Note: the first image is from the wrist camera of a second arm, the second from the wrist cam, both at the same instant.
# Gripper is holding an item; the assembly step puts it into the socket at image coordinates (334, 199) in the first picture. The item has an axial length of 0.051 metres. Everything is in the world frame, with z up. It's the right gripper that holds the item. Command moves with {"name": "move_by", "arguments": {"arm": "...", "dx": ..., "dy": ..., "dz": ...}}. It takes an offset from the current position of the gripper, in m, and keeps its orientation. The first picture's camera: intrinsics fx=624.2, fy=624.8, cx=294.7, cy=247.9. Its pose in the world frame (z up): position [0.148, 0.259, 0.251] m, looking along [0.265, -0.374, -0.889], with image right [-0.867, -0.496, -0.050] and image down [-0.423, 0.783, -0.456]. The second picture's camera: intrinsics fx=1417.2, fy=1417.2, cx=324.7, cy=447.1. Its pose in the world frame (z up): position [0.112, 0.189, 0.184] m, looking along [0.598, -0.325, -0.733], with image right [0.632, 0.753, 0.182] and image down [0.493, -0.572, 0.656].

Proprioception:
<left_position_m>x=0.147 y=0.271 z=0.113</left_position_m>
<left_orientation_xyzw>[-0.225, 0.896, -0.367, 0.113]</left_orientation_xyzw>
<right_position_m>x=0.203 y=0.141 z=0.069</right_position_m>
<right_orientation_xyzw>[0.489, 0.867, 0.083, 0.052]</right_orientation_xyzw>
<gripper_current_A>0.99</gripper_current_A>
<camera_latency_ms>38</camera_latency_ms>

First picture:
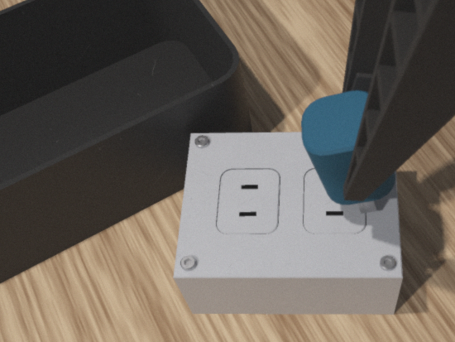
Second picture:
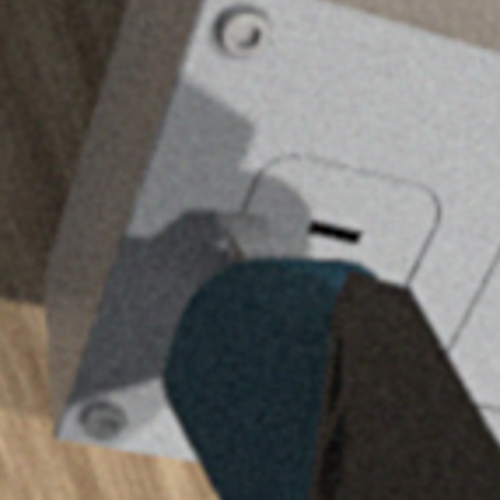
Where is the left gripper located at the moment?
x=0.147 y=0.271 z=0.113

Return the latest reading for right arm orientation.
[0.489, 0.867, 0.083, 0.052]

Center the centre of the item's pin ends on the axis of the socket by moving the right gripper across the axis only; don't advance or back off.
{"name": "move_by", "arguments": {"arm": "right", "dx": 0.012, "dy": 0.006, "dz": 0.000}}
